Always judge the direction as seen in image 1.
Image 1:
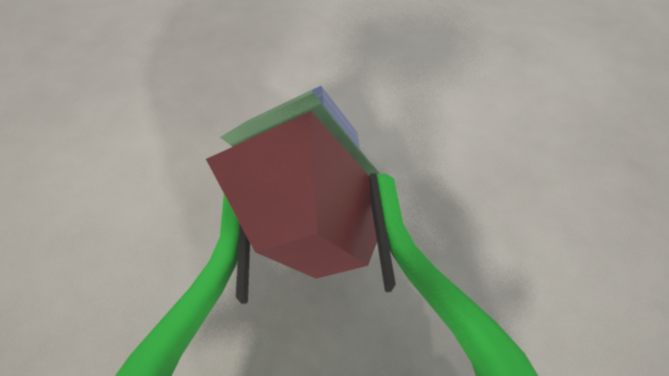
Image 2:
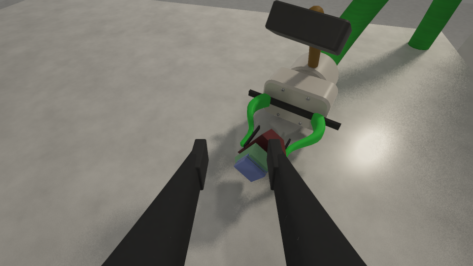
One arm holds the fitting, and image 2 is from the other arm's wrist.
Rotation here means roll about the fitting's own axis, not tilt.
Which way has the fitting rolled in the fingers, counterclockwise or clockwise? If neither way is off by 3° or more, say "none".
counterclockwise
